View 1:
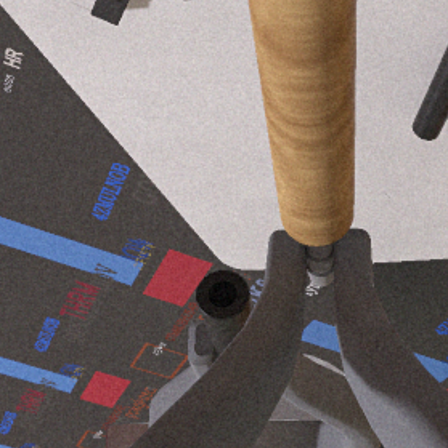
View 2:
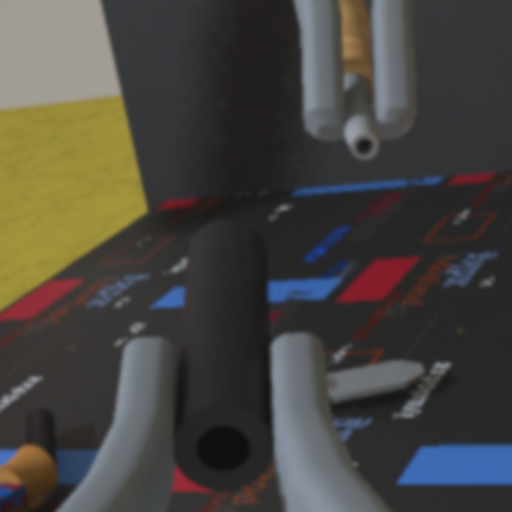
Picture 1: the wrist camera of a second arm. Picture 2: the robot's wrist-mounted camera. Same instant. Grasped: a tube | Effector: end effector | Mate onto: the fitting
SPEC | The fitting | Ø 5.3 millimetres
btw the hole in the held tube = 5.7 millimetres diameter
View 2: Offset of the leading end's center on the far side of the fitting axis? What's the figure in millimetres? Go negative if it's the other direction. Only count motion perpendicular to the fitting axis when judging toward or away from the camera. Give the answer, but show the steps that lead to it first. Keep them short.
View 2: leading end at (227, 255), fitting at (364, 146)
View 1: leading end at (222, 294), fitting at (321, 275)
Let g be the gap along the axis, d the offset away from view 2's camera, and s the offset to the right in view 2
s ≈ -20.6 mm
In view 2 it looks 10.3 mm out along the axis: 0.36 g + 0.93 d + 0.12 s = 10.3
In view 1 it looks 2.2 mm out along the axis: 0.35 g - 0.93 d + 0.13 s = 2.2
Solving: g = 24.9 mm, d = 4.1 mm
Final answer: 4.1
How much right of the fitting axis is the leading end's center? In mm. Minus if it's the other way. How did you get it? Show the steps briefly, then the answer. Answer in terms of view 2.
Leading end at (227, 255), fitting at (364, 146)
Gap along the axis ≈ 24.7 mm
Pushed straight on, it lands at (228, 185)
Its miss has a component of 139.2 px left
Scale that way ≈ 6.74 px/mm
Offset = 139.2 / 6.74 = 20.7 mm
Final answer: -20.7
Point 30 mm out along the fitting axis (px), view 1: (325, 327)
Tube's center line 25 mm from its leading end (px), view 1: (234, 332)
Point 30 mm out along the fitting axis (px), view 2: (382, 228)
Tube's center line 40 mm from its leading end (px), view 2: (224, 406)
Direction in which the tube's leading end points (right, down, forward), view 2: [-0.03, -0.46, 0.89]
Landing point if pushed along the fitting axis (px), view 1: (207, 247)
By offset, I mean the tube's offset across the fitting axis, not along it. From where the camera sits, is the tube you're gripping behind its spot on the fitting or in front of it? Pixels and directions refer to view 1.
Behind
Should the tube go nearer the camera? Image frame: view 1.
Yes
